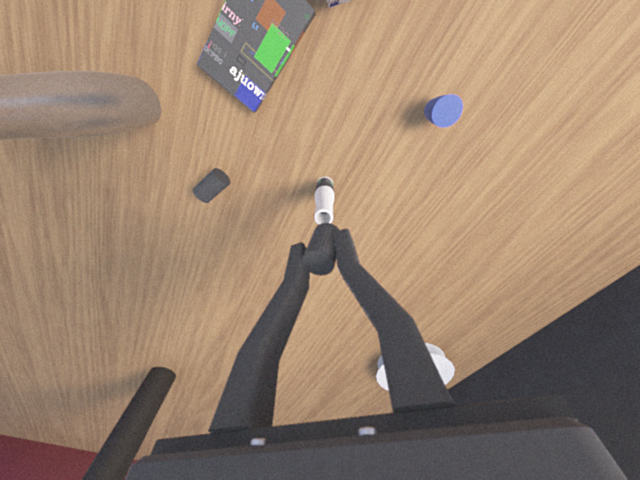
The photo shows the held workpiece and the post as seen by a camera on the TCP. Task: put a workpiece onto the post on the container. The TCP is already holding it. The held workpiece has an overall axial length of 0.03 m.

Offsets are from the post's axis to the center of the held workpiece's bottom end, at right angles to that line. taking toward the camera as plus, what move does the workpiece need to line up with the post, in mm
+4.2 mm
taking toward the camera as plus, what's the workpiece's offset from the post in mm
-4.2 mm
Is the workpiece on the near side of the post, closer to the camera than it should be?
No
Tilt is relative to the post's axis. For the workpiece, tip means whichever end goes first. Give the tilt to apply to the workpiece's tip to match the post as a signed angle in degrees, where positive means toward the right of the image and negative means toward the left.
-10°
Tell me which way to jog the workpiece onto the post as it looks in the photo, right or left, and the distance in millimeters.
Left, 2.9 millimeters
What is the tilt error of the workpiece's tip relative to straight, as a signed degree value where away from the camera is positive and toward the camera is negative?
-4°
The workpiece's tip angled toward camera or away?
toward
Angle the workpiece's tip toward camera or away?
away
